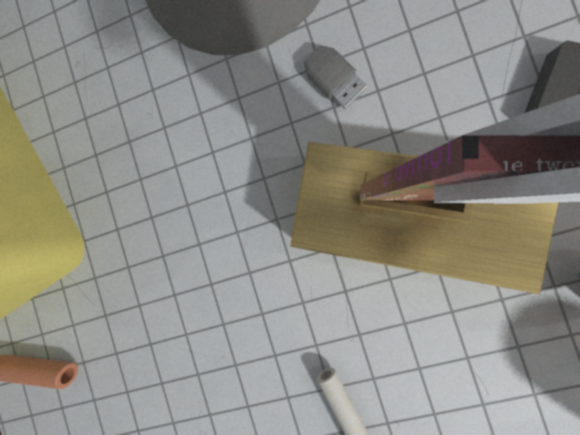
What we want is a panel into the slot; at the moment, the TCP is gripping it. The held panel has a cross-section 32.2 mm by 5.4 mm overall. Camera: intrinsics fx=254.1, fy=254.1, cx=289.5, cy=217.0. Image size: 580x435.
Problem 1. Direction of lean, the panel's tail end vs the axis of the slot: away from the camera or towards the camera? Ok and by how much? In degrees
Away, 8°
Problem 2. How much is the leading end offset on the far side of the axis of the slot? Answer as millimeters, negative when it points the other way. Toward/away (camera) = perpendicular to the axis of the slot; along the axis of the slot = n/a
-6
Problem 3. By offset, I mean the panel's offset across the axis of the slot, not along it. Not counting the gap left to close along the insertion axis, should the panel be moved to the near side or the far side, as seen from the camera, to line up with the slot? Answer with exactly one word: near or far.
far
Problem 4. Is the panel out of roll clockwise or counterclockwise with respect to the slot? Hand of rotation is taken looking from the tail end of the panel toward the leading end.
Counterclockwise
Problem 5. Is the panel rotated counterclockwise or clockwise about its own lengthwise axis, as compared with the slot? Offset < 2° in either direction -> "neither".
Counterclockwise
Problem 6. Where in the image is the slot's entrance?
(418, 196)
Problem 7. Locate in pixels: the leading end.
(405, 192)
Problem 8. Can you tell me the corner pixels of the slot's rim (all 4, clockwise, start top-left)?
(374, 180), (467, 194), (463, 212), (371, 198)
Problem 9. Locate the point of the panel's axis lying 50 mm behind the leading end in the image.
(544, 160)
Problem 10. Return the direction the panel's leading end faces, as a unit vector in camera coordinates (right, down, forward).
[0.00, 0.01, 1.00]
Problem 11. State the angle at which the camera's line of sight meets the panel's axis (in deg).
25°
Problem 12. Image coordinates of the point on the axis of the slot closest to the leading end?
(424, 194)
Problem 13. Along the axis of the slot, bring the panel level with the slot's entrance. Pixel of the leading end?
(400, 194)
